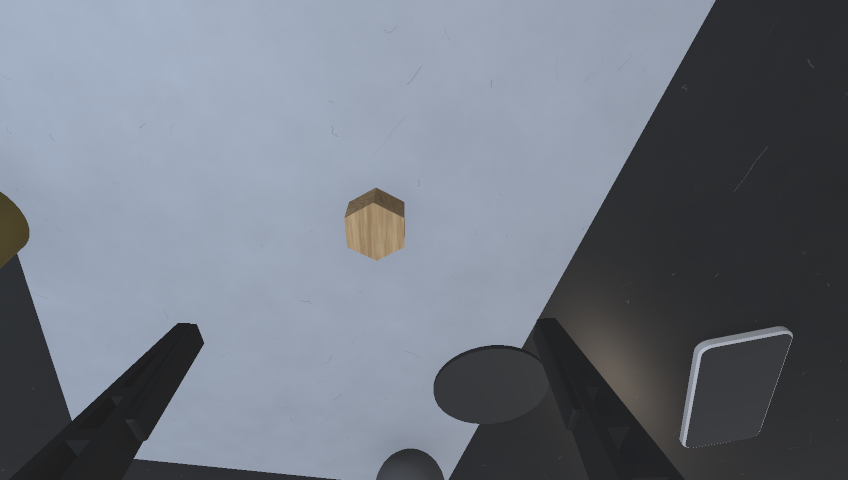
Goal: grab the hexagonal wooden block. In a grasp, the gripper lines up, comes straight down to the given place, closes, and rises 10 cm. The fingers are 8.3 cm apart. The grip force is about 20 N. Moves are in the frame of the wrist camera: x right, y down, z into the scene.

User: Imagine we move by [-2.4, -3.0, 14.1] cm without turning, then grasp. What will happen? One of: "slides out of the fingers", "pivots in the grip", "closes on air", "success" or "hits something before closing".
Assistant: success

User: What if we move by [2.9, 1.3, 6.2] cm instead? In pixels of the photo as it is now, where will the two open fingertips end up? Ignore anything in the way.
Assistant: [359, 328] and [561, 325]

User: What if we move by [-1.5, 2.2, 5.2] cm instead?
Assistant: [240, 357] and [457, 353]

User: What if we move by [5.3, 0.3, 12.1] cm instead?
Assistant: [421, 286] and [568, 284]

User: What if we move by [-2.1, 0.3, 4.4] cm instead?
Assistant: [214, 311] and [444, 308]

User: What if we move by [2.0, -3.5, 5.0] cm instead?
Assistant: [331, 207] and [550, 206]

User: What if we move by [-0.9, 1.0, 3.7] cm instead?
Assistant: [237, 337] and [479, 333]

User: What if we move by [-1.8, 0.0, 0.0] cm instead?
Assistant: [129, 332] and [464, 328]

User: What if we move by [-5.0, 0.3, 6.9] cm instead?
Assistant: [176, 300] and [373, 298]
